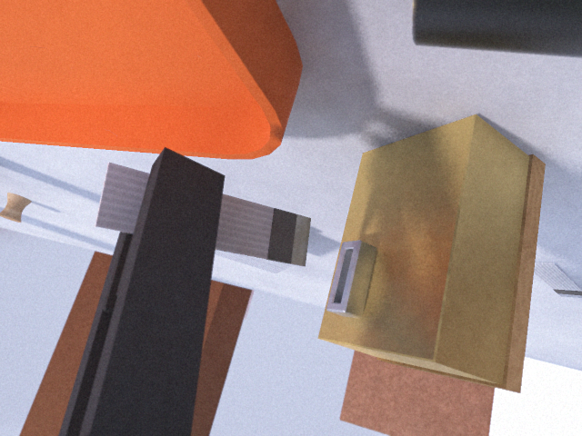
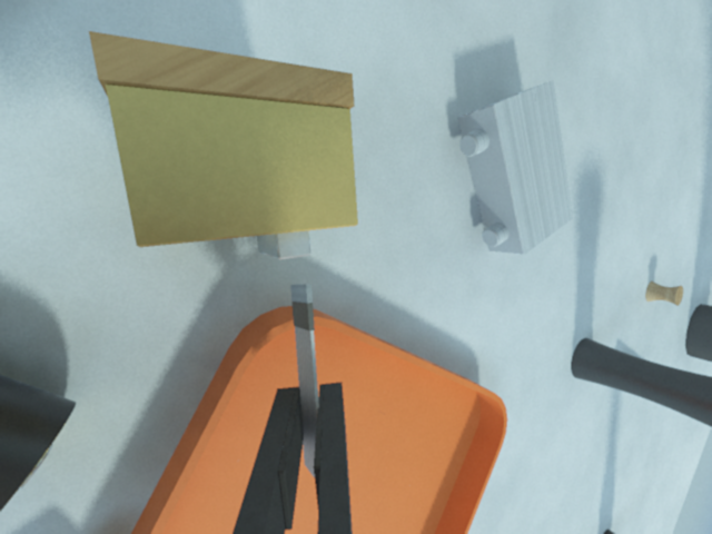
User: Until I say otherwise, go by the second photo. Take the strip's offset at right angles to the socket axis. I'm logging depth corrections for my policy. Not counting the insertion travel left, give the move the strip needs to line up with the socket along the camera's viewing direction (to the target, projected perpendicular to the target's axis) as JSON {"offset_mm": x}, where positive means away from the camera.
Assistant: {"offset_mm": -6}
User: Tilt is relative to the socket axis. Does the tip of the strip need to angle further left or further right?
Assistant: Further left
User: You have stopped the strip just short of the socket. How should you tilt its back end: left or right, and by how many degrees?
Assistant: Right, 2°
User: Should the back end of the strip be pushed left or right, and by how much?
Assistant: Right, 2°
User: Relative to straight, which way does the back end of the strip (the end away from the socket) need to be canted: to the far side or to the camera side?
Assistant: Far side
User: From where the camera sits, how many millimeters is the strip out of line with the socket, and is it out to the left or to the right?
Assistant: 3 mm, to the right
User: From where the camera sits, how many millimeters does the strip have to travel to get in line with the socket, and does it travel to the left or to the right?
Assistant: 3 mm, to the left
